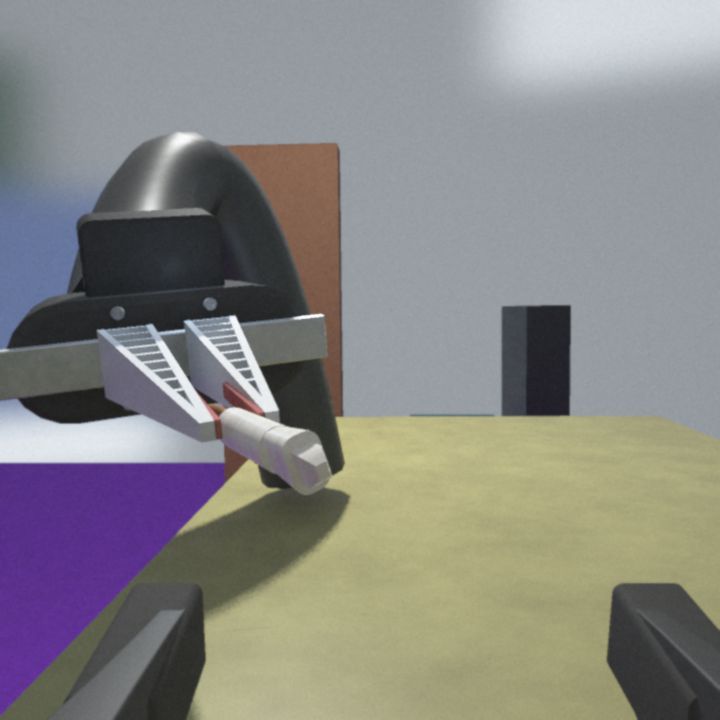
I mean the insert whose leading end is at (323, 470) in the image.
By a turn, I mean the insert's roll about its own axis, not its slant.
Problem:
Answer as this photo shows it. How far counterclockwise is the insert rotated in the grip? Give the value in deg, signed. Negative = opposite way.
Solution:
14

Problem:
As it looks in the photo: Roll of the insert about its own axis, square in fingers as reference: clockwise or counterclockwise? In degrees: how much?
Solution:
counterclockwise, 14°
